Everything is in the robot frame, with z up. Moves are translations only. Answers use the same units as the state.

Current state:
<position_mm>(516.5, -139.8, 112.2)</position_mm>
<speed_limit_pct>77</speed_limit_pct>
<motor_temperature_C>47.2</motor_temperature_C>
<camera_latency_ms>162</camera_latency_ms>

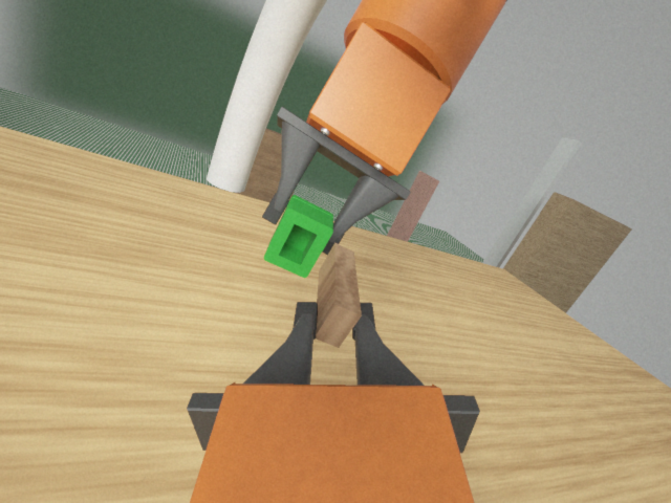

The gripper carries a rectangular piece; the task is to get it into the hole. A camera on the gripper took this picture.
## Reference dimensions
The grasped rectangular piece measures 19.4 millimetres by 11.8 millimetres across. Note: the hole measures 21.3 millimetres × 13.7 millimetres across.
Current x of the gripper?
516.5 mm
